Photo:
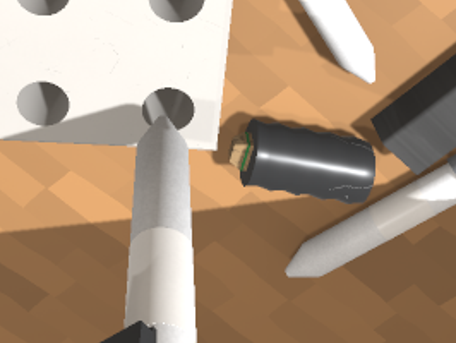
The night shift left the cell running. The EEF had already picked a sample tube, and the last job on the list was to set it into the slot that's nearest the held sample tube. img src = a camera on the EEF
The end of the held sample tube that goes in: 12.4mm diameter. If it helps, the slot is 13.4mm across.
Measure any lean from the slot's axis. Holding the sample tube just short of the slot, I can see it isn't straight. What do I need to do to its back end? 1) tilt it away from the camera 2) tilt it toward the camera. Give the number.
2
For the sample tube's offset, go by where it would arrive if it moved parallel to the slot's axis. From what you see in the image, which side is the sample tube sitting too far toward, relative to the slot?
The left
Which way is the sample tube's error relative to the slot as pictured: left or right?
Left
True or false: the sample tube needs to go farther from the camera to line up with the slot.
False
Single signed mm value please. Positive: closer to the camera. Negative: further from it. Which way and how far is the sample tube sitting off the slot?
-1.5
